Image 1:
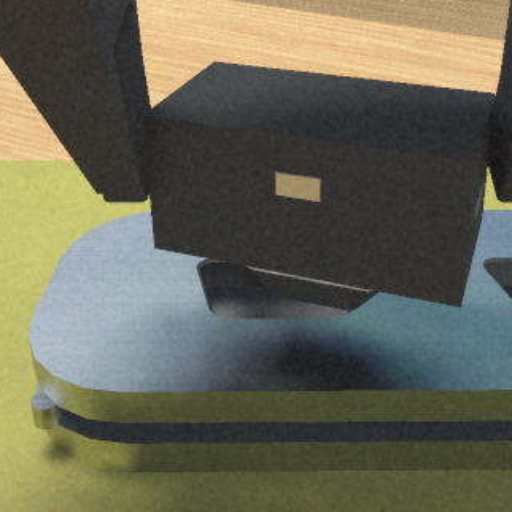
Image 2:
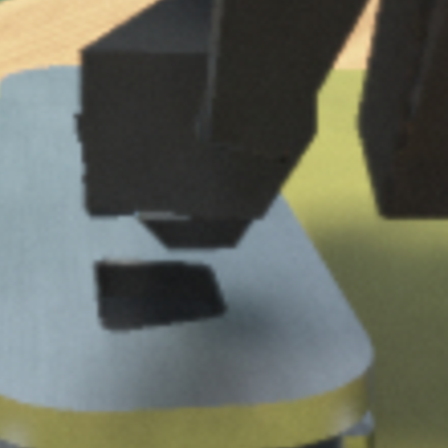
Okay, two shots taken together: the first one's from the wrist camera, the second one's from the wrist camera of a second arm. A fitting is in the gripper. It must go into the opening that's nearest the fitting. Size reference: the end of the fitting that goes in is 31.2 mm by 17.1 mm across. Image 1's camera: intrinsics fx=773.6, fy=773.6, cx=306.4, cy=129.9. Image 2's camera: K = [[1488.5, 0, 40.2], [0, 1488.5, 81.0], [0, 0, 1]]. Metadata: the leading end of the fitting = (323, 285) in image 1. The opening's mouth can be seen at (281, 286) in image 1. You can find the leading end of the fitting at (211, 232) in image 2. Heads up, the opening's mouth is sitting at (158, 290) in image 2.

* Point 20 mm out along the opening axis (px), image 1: (281, 193)
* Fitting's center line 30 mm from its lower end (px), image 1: (324, 129)
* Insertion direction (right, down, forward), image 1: [-0.01, 0.91, 0.41]
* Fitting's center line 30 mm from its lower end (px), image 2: (208, 48)
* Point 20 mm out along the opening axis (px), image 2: (154, 166)
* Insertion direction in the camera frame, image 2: [0.05, 0.98, 0.20]
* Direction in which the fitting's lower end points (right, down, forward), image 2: [0.04, 0.98, 0.21]
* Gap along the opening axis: 0.0067 m
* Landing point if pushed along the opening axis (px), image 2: (212, 272)
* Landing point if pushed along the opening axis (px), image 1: (322, 317)
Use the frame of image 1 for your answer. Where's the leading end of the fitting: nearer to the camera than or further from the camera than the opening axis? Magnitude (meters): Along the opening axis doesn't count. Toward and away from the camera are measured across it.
Nearer, 0.0092 m
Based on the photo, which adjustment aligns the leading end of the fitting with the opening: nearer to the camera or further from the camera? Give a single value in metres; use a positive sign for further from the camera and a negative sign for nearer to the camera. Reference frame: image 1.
0.0092
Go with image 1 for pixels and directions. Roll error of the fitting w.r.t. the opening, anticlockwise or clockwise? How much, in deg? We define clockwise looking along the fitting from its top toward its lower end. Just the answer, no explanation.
Clockwise, 20 degrees
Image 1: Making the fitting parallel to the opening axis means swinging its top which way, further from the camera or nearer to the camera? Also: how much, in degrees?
0 degrees
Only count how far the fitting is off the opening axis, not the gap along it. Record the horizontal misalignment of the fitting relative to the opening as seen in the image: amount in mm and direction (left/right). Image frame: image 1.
7.5 mm right
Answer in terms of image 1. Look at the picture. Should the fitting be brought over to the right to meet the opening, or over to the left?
left
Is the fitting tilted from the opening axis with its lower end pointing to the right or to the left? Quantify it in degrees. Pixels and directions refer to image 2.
0 degrees
